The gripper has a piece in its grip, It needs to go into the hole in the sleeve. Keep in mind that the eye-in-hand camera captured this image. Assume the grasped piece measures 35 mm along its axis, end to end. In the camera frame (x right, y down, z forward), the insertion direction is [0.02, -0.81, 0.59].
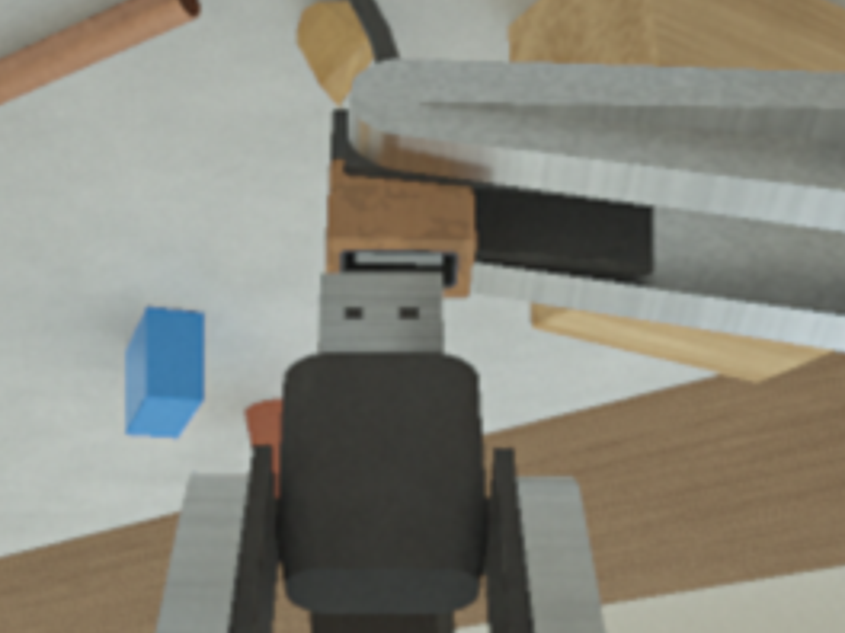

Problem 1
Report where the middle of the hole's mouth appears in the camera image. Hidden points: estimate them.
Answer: (398, 269)
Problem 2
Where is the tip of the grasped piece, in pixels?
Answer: (380, 287)
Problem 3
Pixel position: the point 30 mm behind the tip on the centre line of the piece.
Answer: (382, 537)
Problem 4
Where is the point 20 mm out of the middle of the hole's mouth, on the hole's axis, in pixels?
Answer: (398, 404)
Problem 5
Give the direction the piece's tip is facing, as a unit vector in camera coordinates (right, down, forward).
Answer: [0.00, -0.81, 0.59]
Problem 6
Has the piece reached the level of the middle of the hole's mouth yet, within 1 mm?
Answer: No
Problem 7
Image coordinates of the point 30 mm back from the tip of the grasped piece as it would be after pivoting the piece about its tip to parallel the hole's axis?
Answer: (377, 535)
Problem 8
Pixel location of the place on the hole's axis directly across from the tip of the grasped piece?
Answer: (398, 367)
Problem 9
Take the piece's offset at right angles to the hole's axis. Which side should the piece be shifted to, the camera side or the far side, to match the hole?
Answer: The far side, 12 mm.
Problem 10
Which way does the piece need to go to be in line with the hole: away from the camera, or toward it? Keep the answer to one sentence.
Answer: It needs to go away from the camera.
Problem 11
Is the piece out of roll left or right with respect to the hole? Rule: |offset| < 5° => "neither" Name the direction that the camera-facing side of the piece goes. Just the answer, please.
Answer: neither
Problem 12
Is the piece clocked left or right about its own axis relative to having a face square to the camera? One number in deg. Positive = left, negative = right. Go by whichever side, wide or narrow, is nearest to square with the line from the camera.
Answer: -1
